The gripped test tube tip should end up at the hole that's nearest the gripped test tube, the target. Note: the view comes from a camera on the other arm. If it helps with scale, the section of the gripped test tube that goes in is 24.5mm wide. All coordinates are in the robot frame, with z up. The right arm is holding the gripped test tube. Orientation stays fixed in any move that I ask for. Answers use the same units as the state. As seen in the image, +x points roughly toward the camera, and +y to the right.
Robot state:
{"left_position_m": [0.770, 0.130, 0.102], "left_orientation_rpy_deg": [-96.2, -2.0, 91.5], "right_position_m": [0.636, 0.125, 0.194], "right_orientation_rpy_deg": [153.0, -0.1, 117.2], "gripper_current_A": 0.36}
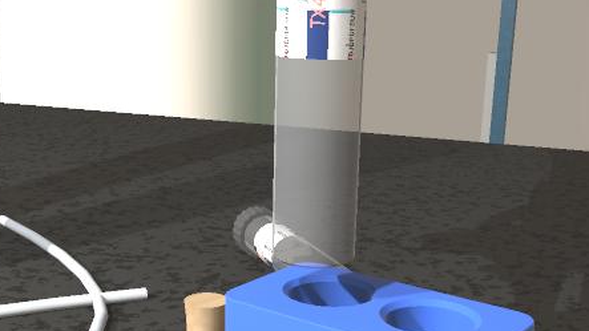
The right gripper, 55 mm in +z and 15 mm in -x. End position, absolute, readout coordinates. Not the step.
[0.621, 0.125, 0.249]
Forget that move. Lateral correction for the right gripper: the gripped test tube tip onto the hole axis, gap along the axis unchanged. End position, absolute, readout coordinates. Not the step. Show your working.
Now at [0.636, 0.125, 0.194]
Move by [-0.004, 0.005, 0.000]
x: 0.636 - 0.004 = 0.632
y: 0.125 + 0.005 = 0.130
z: 0.194 + 0.000 = 0.194
=> [0.632, 0.130, 0.194]
